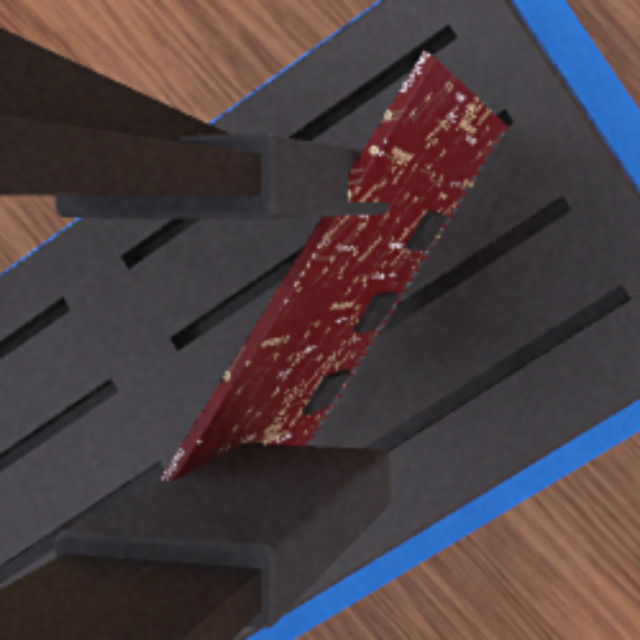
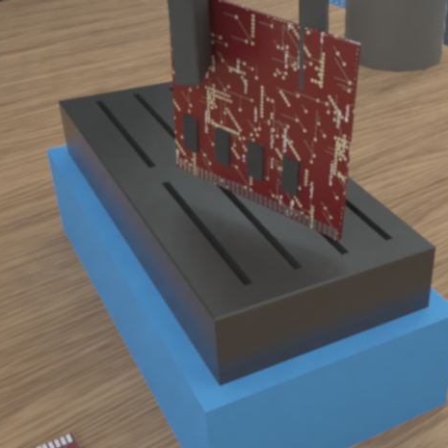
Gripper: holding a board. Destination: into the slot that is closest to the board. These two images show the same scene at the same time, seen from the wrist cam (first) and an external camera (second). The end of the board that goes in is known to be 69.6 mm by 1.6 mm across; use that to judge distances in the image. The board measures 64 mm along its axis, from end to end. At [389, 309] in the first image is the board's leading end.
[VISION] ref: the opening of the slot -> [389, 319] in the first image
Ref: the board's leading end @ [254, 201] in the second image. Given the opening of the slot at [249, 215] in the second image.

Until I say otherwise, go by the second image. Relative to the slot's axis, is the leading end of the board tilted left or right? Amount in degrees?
3° left
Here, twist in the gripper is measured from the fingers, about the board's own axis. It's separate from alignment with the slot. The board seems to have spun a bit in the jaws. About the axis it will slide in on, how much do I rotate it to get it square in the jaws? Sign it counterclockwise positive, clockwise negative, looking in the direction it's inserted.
32°
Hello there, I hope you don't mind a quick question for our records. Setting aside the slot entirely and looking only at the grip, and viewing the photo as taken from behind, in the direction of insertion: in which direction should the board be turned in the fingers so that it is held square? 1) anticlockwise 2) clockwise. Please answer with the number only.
1
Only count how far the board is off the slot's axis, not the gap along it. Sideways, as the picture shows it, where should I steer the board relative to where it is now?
Further left
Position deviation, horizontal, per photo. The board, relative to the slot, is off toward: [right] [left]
Right
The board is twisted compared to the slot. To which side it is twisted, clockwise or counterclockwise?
Counterclockwise
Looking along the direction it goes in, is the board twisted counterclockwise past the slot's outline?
Yes.
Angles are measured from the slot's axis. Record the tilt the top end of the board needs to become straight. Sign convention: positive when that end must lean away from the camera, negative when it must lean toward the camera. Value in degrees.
2°
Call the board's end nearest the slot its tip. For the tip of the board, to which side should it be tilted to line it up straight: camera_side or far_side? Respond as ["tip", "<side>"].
["tip", "camera_side"]
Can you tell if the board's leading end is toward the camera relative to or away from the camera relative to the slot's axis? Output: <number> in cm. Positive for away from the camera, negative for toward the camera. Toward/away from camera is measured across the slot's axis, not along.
-0.20
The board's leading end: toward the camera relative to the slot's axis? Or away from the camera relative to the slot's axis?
toward
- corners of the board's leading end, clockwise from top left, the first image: [495, 129], [503, 135], [285, 485], [277, 479]
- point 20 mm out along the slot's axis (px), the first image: [357, 332]
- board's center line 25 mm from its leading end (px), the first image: [350, 316]
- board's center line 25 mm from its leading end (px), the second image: [255, 134]
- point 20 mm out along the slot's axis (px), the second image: [247, 163]
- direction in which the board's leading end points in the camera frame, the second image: [-0.08, 0.81, 0.58]
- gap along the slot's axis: 0.68 cm
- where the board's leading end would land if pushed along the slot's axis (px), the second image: [255, 218]
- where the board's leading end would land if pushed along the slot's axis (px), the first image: [399, 305]
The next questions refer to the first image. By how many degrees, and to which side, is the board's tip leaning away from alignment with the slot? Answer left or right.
2 degrees, left
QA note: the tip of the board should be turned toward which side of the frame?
Right
